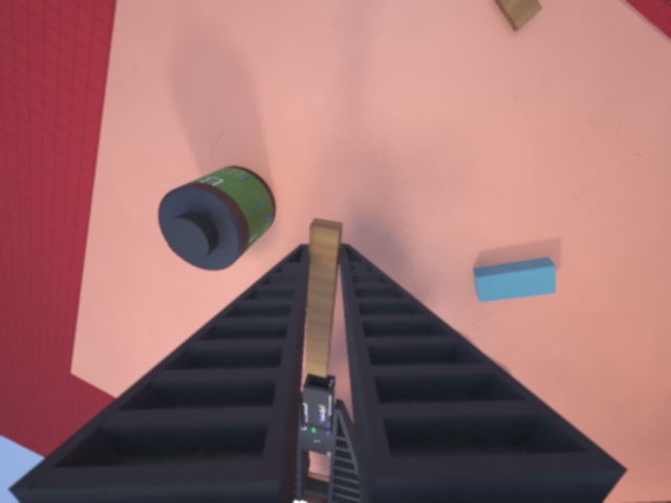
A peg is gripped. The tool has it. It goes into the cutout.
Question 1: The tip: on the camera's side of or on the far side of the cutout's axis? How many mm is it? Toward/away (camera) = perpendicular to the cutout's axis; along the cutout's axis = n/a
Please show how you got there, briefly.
Tip at (317, 369), cutout at (319, 381)
Gap along the axis ≈ 8.9 mm
Pushed straight in, it lands at (317, 380)
Its miss has a component of 1.6 px away from the camera
Scale that way ≈ 1.45 px/mm
Offset = 1.6 / 1.45 = 1.1 mm
Final answer: 1.1 mm to the far side
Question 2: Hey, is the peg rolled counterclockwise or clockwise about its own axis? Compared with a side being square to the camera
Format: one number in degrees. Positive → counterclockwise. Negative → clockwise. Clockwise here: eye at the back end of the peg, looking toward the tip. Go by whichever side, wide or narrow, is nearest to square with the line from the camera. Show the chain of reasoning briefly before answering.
Across its tip, its midline runs from (306, 366) to (327, 371)
Square to the camera, that would run from (306, 368) to (327, 369)
So it's rolled about 13° clockwise
Final answer: -13
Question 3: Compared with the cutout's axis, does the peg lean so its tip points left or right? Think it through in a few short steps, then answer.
Tip at (317, 369)
50 mm back along its center line: (321, 301)
If it were straight, that would be at (317, 296)
The difference has a component of 4.4 px right
At about 2.1 px/mm, that's 4.4 / 2.1 = 2.1 mm
Its back end leans asin(2.1 / 50) = 2° that way, so its tip points left
Final answer: Left
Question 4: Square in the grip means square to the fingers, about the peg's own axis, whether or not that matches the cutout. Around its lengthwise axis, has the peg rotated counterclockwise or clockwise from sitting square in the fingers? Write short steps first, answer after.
Across its tip, its midline runs from (306, 366) to (327, 371)
Square in the fingers, that would run from (306, 369) to (327, 369)
So it's rolled about 15° clockwise
Final answer: Clockwise
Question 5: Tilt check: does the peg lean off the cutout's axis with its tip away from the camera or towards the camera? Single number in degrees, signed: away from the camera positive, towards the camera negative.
5
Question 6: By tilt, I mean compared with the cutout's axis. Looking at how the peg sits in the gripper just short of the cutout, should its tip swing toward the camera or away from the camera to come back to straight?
Its tip should swing 5° toward the camera.
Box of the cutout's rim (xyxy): [307, 374, 331, 389]
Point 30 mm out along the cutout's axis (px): (319, 342)
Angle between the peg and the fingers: 83°
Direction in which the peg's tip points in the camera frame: [-0.07, 0.84, 0.54]
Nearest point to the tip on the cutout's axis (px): (319, 370)
